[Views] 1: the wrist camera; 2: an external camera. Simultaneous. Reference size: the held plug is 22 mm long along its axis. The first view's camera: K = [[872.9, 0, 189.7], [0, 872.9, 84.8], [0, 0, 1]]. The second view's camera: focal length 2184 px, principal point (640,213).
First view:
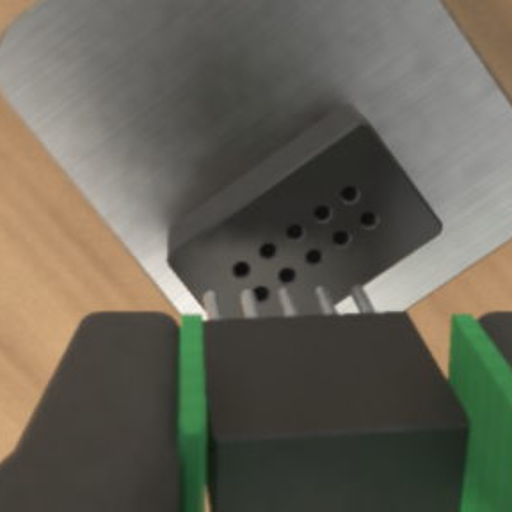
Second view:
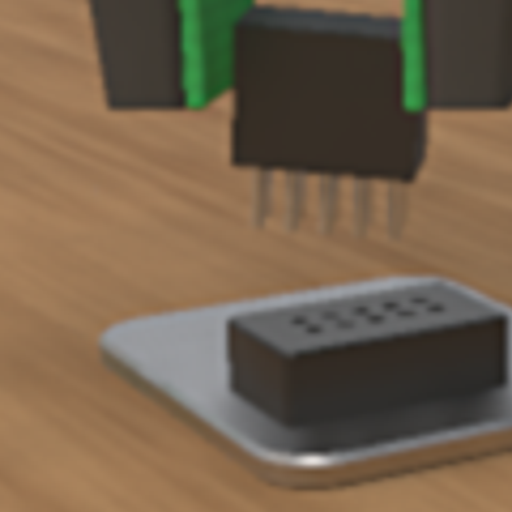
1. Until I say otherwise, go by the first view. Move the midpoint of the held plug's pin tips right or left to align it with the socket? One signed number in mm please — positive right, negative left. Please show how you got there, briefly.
Leading end at (283,310), socket at (305,245)
Gap along the axis ≈ 10.0 mm
Pushed straight in, it lands at (272,267)
Its miss has a component of 37.9 px left
Scale that way ≈ 9.45 px/mm
Offset = 37.9 / 9.45 = 4.0 mm
=> 4.0
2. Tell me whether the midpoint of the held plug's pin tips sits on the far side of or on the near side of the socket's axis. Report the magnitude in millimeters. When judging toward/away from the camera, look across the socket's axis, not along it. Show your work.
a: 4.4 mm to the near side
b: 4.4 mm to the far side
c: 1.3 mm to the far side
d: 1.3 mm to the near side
The first view: leading end at (283,310), socket at (305,245)
The second view: leading end at (328,226), socket at (368,314)
Let g be the gap along the axis, d the offset away from the first view's camera, and s the offset to the right in the first view
s ≈ -4.0 mm
In the first view it looks 5.0 mm out along the axis: 0.4 g + 0.91 d + 0.05 s = 5.0
In the second view it looks 9.1 mm out along the axis: 0.96 g - 0.28 d + 0.04 s = 9.1
Solving: g = 10.0 mm, d = 1.3 mm
=> c
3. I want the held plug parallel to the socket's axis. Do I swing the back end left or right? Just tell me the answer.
Left
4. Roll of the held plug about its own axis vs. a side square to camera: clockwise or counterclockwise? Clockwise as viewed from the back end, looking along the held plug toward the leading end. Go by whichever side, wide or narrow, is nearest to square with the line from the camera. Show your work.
Across its leading end, its midline runs from (203,314) to (362,307)
Square to the camera, that would run from (207,336) to (359,284)
So it's rolled about 19° clockwise
=> Clockwise
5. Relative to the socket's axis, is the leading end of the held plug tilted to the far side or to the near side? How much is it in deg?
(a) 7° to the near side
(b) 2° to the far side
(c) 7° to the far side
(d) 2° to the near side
a
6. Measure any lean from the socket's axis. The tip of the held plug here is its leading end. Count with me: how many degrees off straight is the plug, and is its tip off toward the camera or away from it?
7 degrees, toward the camera.
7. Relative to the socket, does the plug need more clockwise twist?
No.
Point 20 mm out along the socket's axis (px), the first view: (339,337)
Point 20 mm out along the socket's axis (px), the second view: (363,127)
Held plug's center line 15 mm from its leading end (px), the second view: (332,86)
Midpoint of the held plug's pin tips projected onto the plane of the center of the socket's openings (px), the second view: (331,320)
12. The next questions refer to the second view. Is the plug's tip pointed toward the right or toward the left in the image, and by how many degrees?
Toward the left, 3°
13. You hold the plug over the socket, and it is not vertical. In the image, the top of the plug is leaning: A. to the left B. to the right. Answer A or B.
B
